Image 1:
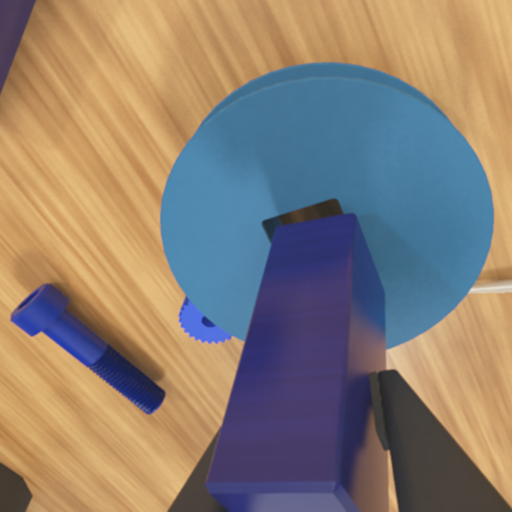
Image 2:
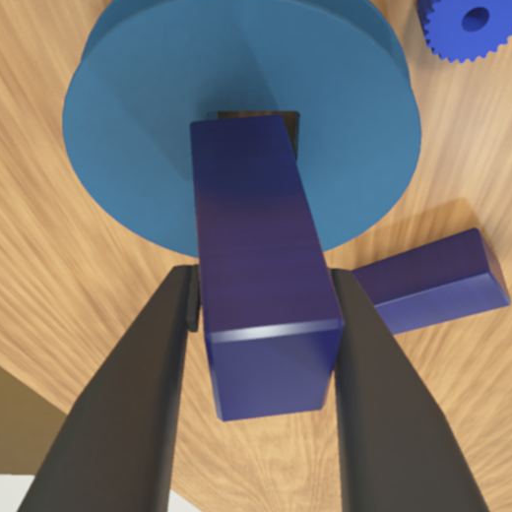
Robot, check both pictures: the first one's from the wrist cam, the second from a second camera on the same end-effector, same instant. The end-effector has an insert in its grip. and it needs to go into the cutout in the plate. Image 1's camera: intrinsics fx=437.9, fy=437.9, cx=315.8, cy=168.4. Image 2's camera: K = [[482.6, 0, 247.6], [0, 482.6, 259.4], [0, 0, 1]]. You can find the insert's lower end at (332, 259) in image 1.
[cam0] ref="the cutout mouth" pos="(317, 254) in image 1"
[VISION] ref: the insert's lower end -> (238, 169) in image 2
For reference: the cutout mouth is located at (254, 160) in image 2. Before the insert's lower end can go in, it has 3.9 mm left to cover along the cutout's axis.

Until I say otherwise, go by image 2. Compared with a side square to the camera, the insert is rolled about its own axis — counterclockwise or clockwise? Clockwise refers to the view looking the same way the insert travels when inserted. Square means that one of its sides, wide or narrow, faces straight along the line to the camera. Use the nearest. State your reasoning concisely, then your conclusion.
Across its leading end, its midline runs from (199, 172) to (276, 166)
Square to the camera, that would run from (200, 175) to (276, 162)
So it's rolled about 6° clockwise
So: clockwise

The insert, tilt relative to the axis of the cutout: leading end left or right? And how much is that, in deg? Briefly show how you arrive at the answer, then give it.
Leading end at (238, 169)
50 mm back along its center line: (262, 311)
If it were straight, that would be at (226, 327)
The difference has a component of 33.9 px right
At about 4.48 px/mm, that's 33.9 / 4.48 = 7.6 mm
Its tail end leans asin(7.6 / 50) = 9° that way, so its leading end points left
So: left, 9°

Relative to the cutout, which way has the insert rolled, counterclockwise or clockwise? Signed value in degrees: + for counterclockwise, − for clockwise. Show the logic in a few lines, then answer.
Across its leading end, its midline runs from (199, 172) to (276, 166)
Matched to the cutout, that would run from (199, 173) to (276, 165)
So it's rolled about 1° clockwise
So: -1

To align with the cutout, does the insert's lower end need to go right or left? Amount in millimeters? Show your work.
Leading end at (238, 169), cutout at (254, 160)
Gap along the axis ≈ 3.9 mm
Pushed straight in, it lands at (238, 159)
Its miss has a component of 16.0 px left
Scale that way ≈ 3.44 px/mm
Offset = 16.0 / 3.44 = 4.7 mm
So: right, 4.7 mm

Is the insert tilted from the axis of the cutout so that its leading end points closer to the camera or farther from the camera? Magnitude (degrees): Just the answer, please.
farther, 8°

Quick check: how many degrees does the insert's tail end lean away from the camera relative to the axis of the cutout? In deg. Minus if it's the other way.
-8
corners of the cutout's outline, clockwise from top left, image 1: (259, 221), (337, 196), (371, 286), (301, 305)
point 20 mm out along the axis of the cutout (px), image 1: (318, 299)
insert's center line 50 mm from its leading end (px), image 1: (313, 433)
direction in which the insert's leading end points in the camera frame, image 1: [0.11, -0.57, 0.81]
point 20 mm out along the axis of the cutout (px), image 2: (252, 213)
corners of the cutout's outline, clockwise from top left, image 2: (205, 111), (300, 110), (295, 201), (218, 200)
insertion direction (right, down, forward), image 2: [0.04, -0.83, 0.56]
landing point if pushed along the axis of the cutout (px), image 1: (332, 251)
